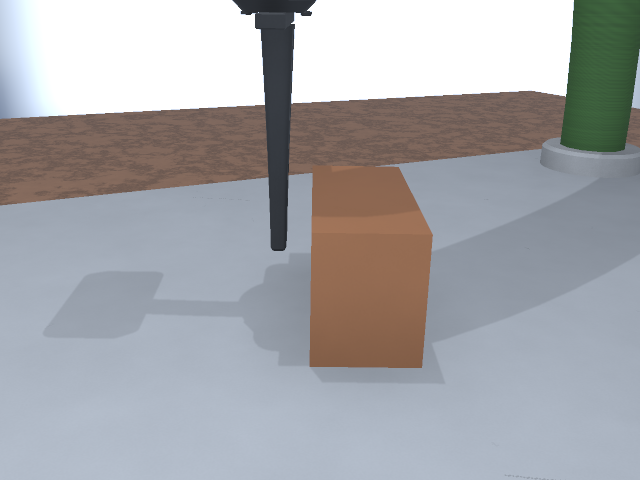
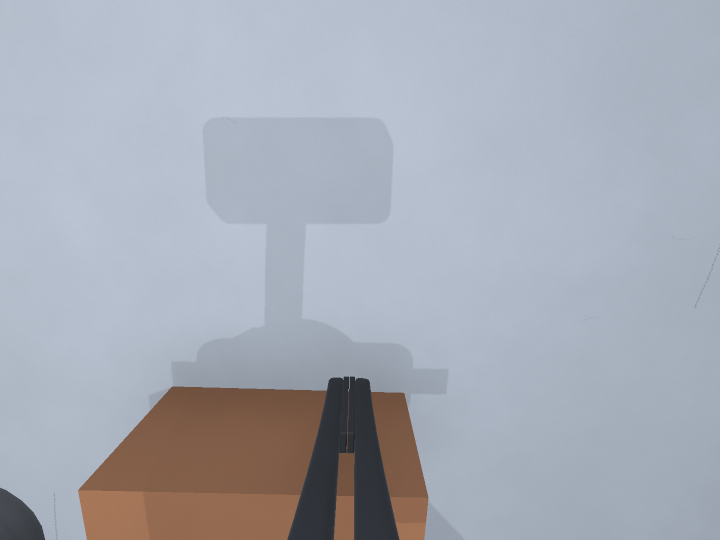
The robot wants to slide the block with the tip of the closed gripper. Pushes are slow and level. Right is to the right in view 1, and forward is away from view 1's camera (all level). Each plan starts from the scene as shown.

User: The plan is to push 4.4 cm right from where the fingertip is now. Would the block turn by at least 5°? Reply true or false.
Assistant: true

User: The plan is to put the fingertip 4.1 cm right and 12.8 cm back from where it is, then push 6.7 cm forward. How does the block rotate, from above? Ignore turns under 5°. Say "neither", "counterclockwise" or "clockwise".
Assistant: neither

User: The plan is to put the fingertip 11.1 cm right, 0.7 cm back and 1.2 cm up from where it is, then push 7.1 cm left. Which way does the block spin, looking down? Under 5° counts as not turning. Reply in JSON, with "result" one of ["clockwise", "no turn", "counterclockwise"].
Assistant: {"result": "counterclockwise"}

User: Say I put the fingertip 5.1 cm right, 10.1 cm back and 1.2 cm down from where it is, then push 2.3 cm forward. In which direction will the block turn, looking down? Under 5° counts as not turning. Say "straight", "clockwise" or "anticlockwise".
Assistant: straight

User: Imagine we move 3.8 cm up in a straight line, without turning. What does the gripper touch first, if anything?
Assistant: Nothing

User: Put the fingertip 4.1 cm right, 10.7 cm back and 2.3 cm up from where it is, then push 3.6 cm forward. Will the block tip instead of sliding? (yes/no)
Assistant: no

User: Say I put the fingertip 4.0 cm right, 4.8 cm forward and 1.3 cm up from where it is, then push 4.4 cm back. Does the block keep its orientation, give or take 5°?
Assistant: Yes.

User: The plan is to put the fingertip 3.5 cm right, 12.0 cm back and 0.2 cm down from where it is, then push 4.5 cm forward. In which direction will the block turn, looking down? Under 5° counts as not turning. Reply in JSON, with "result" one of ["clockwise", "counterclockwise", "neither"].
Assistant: {"result": "neither"}

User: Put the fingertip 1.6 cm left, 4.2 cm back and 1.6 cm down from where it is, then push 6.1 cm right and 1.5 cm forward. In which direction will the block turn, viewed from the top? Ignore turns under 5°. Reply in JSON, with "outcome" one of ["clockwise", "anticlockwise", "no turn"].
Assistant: {"outcome": "no turn"}

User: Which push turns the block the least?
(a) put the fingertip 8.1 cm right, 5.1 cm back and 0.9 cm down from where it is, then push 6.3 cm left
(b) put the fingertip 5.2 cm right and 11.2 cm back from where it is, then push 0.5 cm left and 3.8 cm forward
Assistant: (b)
